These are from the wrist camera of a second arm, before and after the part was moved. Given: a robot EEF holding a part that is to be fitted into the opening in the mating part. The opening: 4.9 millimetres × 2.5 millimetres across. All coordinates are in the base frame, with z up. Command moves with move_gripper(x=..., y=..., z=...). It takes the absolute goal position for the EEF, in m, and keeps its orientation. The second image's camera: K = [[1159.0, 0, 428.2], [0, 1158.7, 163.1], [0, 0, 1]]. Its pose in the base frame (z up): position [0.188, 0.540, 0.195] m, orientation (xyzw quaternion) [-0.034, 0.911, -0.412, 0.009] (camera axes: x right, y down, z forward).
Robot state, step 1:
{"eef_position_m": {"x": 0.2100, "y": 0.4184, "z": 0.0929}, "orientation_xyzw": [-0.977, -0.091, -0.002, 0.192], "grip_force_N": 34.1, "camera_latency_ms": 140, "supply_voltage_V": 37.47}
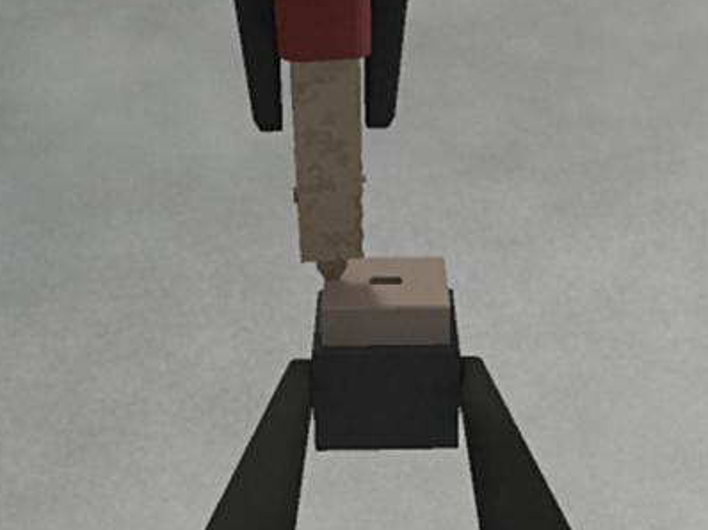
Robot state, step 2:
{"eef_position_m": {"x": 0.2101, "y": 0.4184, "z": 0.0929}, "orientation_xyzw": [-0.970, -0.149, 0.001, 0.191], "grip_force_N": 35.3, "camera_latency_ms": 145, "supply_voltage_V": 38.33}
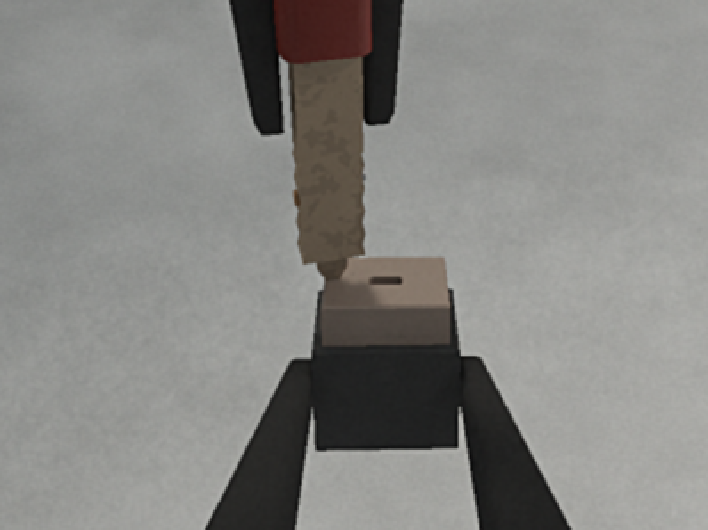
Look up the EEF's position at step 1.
{"x": 0.2100, "y": 0.4184, "z": 0.0929}

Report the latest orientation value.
[-0.970, -0.149, 0.001, 0.191]
